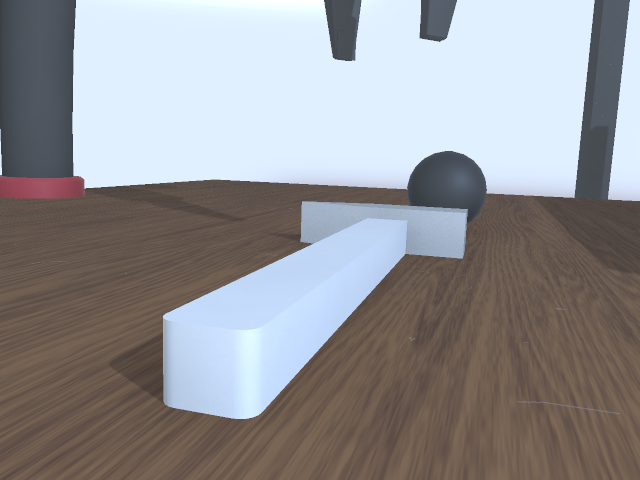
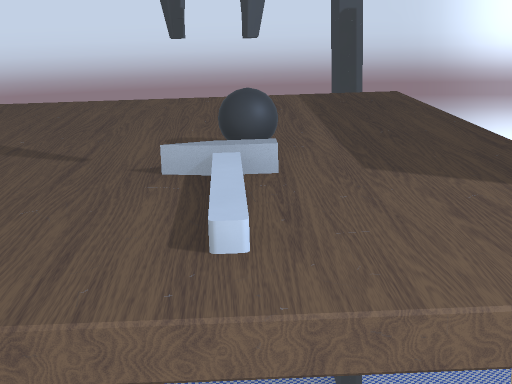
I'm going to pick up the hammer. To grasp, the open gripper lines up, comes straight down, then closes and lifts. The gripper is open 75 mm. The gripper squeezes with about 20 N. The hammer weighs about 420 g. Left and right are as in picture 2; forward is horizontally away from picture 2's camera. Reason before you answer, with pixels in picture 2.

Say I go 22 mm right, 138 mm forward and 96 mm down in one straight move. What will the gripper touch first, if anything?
Path of the gripper's tip: [212, 38] to [246, 132]
Height above the table: 110 mm to 14 mm
After 167 mm, a finger hits the ball at [270, 118].
Answer: The ball
